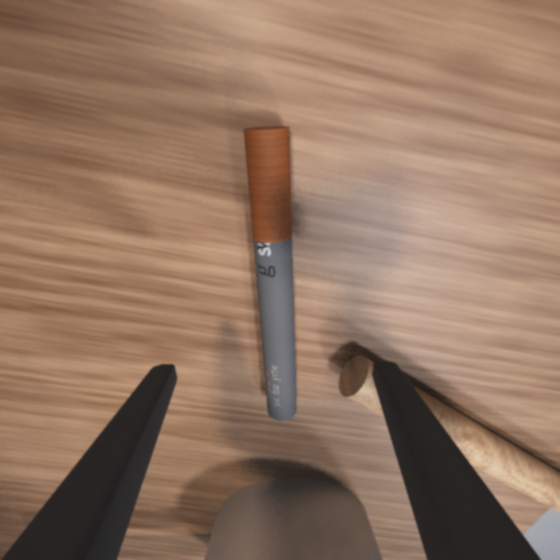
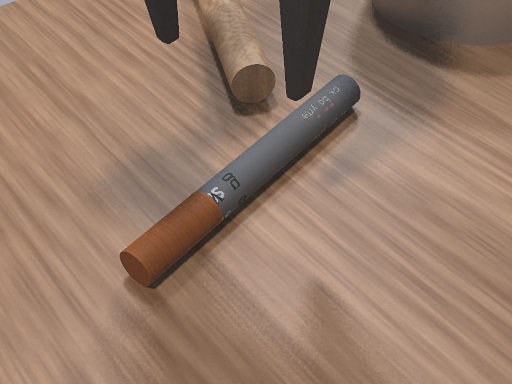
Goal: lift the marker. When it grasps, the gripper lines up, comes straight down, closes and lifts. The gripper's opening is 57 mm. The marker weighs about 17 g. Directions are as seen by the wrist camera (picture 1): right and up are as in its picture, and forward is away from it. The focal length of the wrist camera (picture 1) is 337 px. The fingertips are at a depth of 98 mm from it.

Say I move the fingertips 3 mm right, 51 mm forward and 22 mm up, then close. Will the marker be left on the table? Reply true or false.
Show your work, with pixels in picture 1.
Open fingertips: (218, 290) and (347, 287)
Their height above the table: 8 mm
Way in: clear.
The fingers overlap it by 8 mm from their tips.
Width at the pads: 15 mm
Once gripped, the pads press on it about 5° from head-on.
Weight: about 17 g
Center of mass: (275, 298), 5 mm horizontally from the middle of where it's gripped
The pads can hold that.
Answer: false

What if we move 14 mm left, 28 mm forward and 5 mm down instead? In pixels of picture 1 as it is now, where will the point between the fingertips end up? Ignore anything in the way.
(238, 364)

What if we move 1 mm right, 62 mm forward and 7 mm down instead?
(278, 350)
